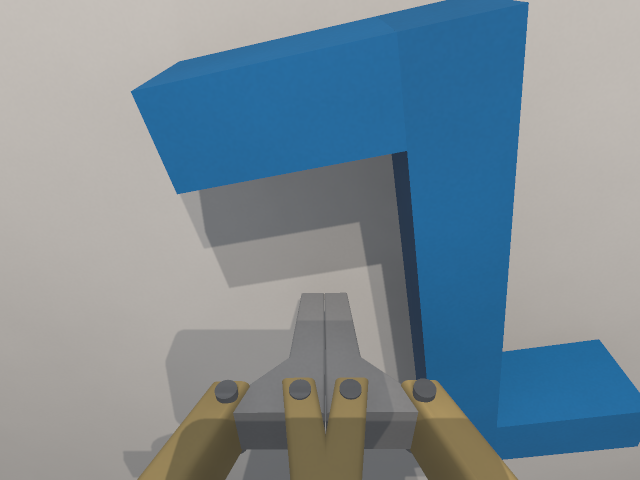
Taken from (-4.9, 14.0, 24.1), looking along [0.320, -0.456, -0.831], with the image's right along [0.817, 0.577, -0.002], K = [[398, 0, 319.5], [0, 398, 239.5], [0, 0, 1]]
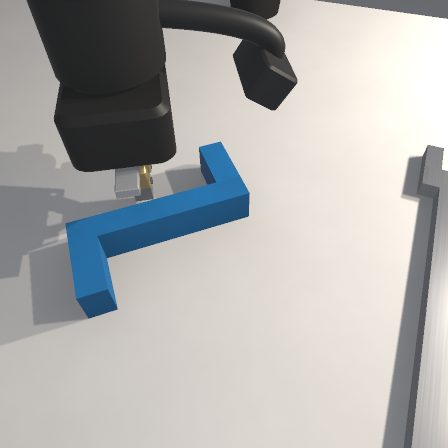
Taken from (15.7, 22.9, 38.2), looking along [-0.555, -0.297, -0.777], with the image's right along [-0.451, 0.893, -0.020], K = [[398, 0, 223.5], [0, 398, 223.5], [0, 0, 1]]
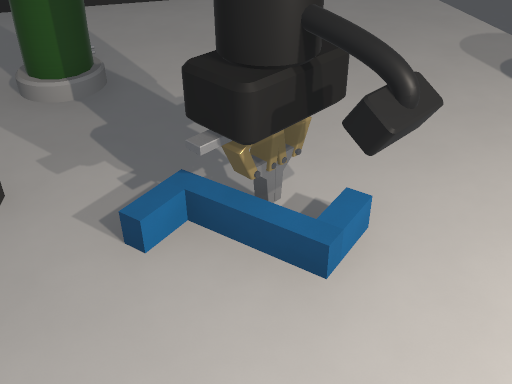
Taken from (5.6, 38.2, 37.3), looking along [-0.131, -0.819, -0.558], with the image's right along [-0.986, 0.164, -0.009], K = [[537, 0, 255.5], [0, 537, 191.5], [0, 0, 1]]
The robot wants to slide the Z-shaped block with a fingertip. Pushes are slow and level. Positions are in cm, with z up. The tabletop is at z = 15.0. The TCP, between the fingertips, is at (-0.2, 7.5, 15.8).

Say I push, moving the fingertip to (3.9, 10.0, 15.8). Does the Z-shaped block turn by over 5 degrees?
Yes

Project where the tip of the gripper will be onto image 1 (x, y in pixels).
(488, 320)

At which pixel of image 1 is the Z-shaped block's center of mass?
(448, 287)

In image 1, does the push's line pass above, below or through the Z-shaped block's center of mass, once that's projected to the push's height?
Below it

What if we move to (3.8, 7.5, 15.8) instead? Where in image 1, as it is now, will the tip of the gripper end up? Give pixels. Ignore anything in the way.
(426, 364)

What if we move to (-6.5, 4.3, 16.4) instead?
(55, 296)
